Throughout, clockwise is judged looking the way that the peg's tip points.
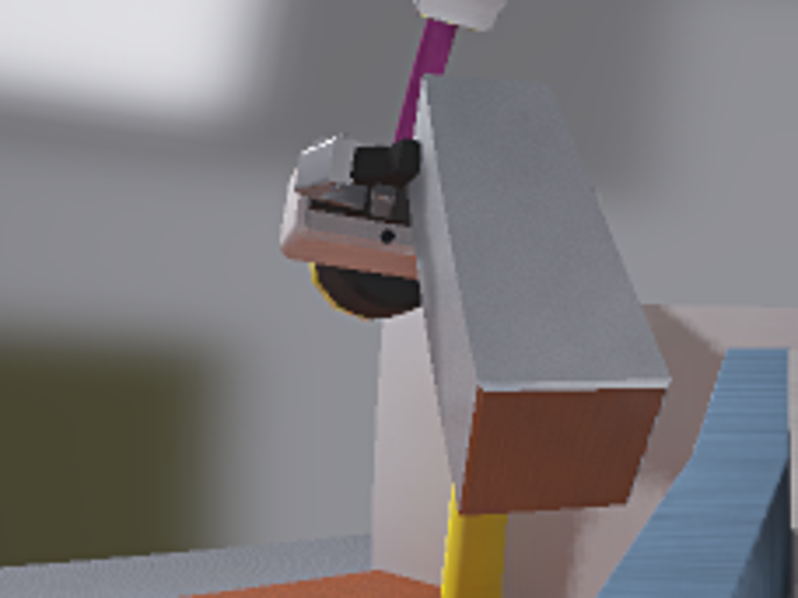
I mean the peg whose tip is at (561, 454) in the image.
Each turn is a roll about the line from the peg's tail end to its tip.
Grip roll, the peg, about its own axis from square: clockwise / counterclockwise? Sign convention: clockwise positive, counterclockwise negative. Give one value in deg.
10
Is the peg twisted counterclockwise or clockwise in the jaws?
clockwise
